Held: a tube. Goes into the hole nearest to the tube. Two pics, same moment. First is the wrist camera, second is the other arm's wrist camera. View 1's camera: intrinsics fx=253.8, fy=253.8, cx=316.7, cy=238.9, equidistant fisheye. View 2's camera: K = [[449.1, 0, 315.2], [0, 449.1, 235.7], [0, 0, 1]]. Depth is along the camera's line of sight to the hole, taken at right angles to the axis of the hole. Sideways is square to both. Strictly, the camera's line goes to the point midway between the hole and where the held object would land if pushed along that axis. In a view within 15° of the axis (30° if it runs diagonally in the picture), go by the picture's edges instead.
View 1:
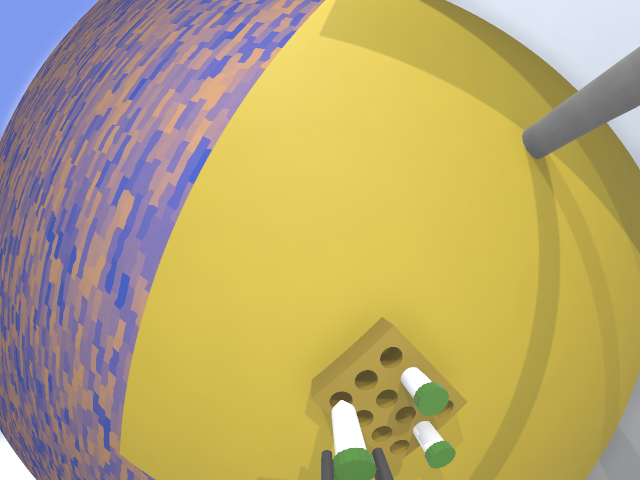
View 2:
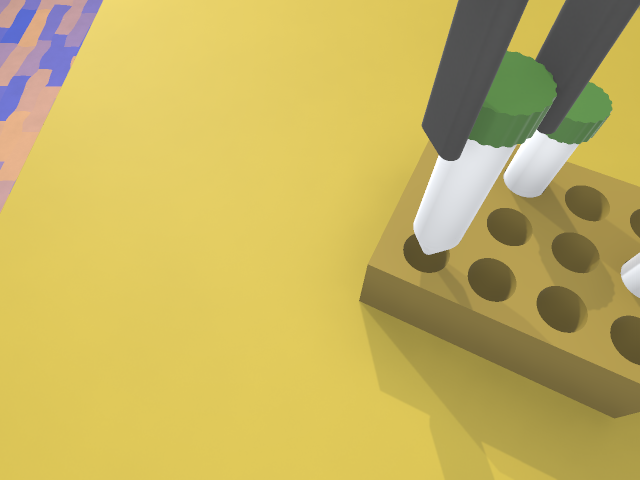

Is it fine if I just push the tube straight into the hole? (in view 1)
Yes. It's lined up and straight, so guide it straight in.
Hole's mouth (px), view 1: (341, 401)
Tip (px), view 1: (341, 402)
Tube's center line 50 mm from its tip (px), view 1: (348, 437)
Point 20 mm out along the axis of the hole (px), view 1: (343, 413)
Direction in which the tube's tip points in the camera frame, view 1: [0.00, 0.12, 0.99]
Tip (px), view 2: (428, 249)
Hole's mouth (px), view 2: (426, 251)
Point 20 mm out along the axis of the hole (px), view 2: (438, 226)
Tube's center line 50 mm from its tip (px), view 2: (464, 173)
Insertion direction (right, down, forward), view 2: [0.00, 0.50, 0.87]
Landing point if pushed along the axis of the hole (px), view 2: (427, 251)
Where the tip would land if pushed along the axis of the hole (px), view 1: (341, 401)

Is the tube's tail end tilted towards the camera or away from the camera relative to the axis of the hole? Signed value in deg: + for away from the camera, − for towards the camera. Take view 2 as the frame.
0

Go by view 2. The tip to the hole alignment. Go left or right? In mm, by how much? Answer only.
Left, 0.2 mm
